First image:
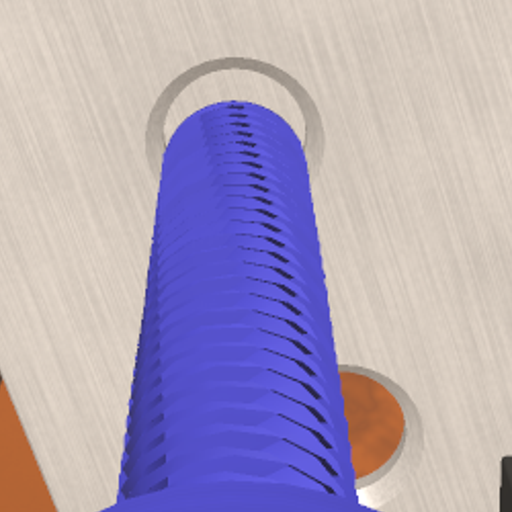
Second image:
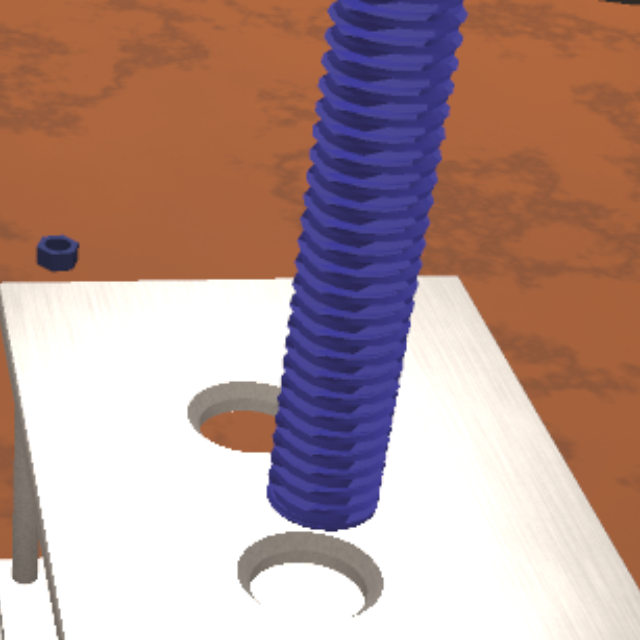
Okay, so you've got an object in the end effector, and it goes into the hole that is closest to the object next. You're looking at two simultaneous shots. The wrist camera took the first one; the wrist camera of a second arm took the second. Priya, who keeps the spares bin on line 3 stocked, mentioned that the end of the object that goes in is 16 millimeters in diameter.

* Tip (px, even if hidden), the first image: (234, 167)
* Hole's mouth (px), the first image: (234, 143)
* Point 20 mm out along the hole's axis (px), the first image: (234, 211)
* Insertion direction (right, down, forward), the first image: [0.01, -0.25, 0.97]
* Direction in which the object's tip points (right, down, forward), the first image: [0.00, -0.23, 0.97]
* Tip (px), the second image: (321, 500)
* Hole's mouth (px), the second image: (310, 575)
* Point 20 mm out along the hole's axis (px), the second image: (328, 457)
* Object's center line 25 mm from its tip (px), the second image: (346, 340)
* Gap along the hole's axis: 11.7 mm
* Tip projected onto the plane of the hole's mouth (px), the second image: (311, 568)
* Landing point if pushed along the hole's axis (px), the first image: (234, 130)
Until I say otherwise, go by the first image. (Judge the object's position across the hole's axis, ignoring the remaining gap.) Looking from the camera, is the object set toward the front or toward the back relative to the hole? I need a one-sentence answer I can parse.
It is set toward the front.
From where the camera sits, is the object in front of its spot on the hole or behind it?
in front
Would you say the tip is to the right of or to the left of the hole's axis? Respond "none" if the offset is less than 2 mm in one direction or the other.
none
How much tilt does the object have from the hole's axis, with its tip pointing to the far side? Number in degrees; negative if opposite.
1
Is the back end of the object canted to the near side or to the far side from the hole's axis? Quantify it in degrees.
1° to the near side
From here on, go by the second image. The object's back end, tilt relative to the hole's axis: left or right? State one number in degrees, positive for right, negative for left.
0
